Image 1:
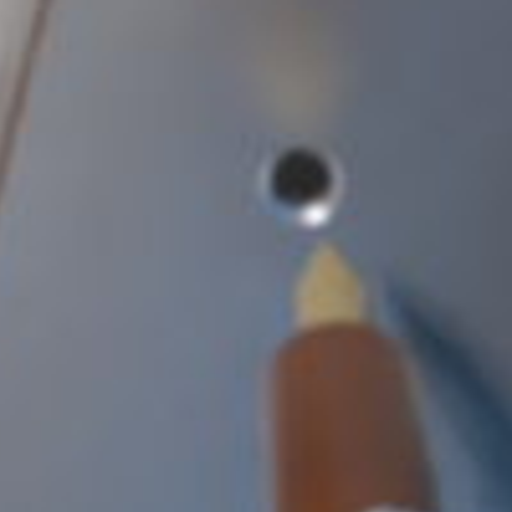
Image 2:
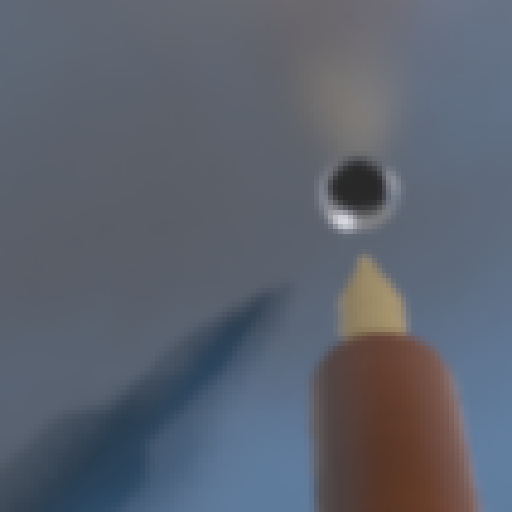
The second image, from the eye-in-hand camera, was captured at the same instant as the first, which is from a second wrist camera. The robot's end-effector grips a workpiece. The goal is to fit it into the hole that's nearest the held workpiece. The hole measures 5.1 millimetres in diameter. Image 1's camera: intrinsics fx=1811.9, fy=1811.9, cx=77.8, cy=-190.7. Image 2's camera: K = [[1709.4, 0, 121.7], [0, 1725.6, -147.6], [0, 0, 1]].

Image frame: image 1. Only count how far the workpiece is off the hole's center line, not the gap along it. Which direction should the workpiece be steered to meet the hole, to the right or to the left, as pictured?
It should be steered to the left.
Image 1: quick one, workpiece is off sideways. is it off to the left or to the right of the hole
to the right
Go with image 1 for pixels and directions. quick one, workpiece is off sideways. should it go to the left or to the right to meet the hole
to the left
